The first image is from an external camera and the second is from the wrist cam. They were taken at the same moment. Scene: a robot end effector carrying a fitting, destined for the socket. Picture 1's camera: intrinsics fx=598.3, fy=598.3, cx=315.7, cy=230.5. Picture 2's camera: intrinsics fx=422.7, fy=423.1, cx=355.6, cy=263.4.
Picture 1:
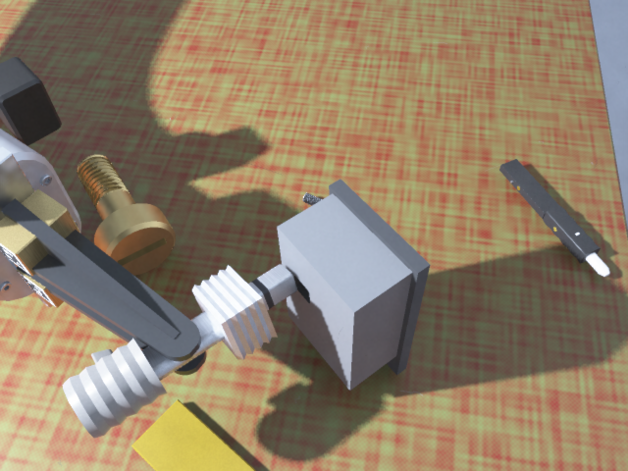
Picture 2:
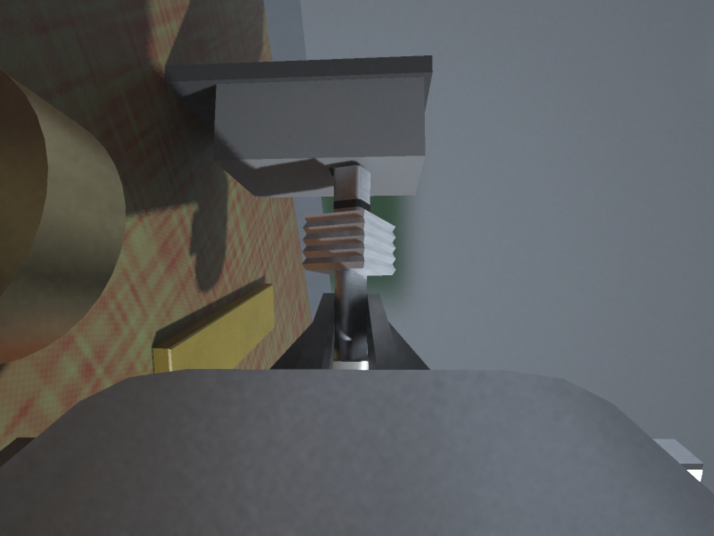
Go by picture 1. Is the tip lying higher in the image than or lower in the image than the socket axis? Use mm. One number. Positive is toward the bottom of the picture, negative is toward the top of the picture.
-7

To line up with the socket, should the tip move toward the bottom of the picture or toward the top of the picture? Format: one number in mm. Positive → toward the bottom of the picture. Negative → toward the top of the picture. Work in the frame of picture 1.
7

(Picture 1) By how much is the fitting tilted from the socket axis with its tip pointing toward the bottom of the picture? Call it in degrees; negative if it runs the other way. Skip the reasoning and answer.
0

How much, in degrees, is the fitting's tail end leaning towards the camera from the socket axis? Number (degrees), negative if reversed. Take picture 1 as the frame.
0

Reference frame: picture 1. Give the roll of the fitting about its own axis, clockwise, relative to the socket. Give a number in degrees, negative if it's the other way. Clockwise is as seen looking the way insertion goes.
-20

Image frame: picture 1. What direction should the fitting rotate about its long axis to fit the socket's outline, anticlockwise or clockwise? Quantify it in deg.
clockwise, 20°

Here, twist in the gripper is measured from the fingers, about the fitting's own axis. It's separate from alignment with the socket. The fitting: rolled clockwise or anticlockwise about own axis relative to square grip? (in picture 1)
anticlockwise

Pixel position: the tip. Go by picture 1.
[288, 277]

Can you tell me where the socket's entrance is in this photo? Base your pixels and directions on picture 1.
[302, 289]

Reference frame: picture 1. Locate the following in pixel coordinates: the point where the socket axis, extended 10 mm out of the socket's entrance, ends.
[282, 302]

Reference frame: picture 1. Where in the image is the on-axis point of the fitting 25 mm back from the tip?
[236, 310]

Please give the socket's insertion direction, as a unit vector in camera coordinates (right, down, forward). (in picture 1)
[0.80, -0.49, 0.34]

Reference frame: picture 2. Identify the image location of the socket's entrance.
[344, 171]

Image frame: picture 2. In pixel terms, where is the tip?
[352, 170]

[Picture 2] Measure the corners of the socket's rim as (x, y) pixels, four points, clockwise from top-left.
[328, 167], [358, 166], [360, 176], [331, 176]

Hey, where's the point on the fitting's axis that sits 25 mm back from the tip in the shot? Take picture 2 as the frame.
[351, 242]

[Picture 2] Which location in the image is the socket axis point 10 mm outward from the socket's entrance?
[344, 199]

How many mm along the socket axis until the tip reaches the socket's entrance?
2 mm

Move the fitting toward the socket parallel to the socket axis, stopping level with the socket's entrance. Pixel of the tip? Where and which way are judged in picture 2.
[352, 165]

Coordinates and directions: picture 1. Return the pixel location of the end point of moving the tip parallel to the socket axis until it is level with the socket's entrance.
[292, 274]

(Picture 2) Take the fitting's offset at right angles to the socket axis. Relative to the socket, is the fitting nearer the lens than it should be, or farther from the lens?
Nearer

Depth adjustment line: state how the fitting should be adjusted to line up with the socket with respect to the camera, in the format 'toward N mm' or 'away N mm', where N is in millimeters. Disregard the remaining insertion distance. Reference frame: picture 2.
away 7 mm
